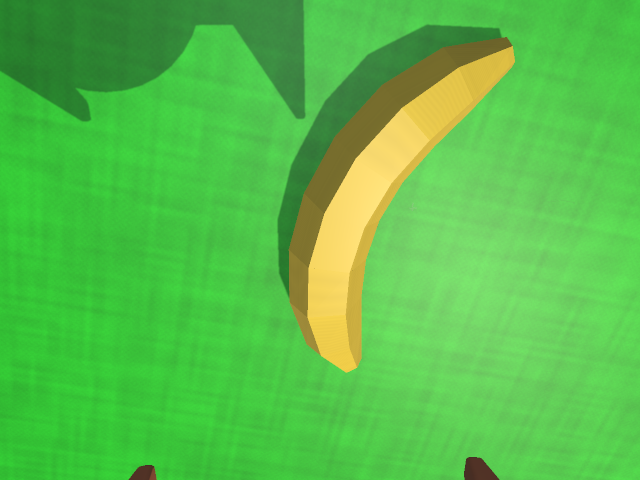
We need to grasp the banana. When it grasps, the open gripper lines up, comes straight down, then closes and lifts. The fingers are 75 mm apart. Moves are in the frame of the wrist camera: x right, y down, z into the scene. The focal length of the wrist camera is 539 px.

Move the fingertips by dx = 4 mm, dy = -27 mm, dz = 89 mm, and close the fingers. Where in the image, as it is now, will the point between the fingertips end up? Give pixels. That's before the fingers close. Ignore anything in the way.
(325, 312)

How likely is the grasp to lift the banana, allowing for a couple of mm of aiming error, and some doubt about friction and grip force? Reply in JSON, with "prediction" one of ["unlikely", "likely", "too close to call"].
{"prediction": "too close to call"}

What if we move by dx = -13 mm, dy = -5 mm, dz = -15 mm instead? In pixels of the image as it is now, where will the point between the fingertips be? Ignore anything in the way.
(250, 476)

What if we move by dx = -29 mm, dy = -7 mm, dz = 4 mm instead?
(196, 435)

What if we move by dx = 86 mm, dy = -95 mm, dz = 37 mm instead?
(588, 113)

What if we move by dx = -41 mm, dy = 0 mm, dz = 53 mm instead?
(192, 404)

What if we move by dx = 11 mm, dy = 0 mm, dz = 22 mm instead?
(351, 437)

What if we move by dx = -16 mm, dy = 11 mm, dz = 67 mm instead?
(269, 423)

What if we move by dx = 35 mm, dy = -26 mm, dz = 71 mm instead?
(408, 321)
